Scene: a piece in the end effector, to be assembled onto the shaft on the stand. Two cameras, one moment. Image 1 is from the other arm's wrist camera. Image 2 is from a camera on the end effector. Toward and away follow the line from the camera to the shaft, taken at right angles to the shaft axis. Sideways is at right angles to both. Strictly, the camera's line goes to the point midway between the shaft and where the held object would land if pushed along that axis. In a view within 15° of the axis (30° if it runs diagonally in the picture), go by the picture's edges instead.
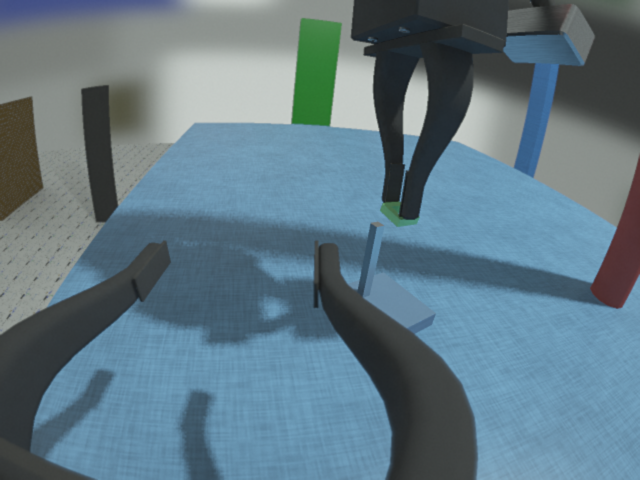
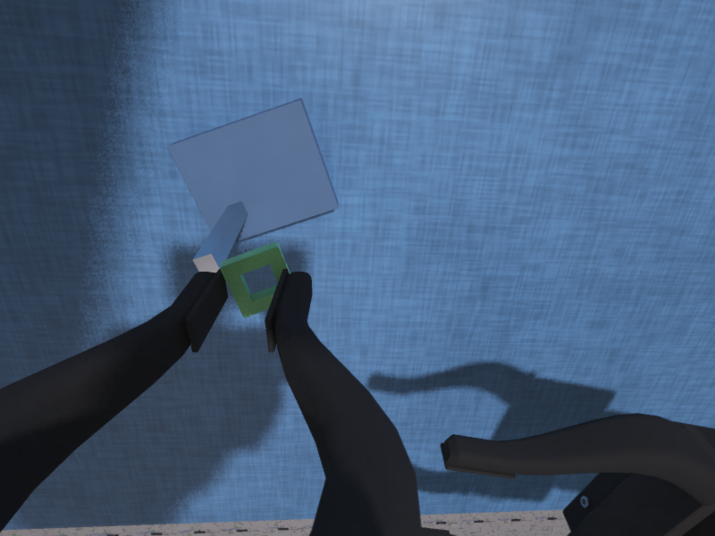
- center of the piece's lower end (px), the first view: (398, 217)
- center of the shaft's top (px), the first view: (377, 224)
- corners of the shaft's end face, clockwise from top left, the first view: (370, 222), (377, 221), (384, 225), (377, 227)
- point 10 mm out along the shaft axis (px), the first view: (380, 209)
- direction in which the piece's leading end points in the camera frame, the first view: [-0.23, 0.79, 0.57]
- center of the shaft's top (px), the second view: (206, 265)
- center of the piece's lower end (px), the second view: (260, 276)
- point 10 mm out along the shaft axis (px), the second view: (197, 280)
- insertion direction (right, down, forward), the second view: [-0.08, -0.45, 0.89]
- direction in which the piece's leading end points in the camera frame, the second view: [-0.24, -0.35, 0.91]
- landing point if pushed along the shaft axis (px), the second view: (265, 256)
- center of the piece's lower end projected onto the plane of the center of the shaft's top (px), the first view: (393, 238)
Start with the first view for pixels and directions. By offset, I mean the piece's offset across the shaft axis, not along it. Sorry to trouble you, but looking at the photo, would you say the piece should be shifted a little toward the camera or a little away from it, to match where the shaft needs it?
away
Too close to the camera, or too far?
Too close.
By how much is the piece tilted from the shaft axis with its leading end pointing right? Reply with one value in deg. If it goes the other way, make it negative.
-9
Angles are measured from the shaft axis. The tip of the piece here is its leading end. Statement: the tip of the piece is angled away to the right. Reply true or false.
false
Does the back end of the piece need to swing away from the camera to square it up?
Yes
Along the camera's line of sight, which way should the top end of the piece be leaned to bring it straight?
Away from the camera
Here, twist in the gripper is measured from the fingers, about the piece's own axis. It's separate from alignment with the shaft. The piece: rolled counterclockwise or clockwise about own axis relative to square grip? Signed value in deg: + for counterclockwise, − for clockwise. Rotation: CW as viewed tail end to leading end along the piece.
+17
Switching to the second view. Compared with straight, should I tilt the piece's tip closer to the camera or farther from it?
Closer to the camera.
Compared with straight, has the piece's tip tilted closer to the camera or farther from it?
Farther from the camera.
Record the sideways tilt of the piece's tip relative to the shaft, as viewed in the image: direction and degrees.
Left, 6°
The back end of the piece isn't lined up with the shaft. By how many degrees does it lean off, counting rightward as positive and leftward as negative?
+6°
